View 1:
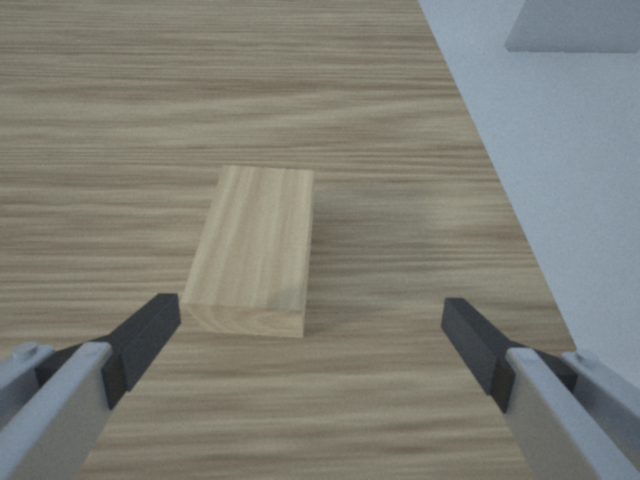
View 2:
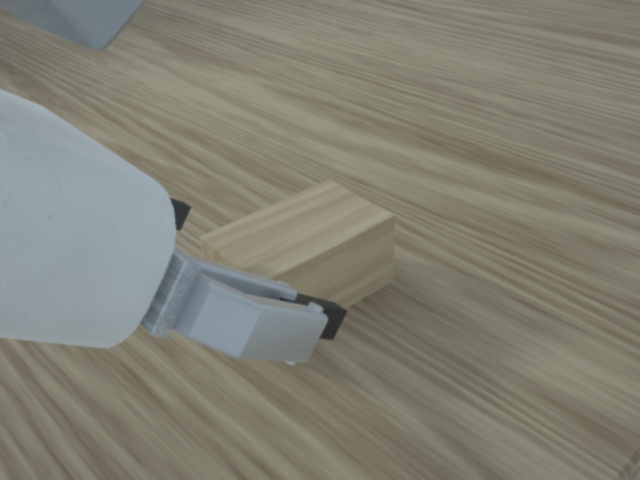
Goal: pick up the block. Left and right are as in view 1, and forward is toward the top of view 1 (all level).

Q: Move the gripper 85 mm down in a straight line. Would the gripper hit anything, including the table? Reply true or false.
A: true
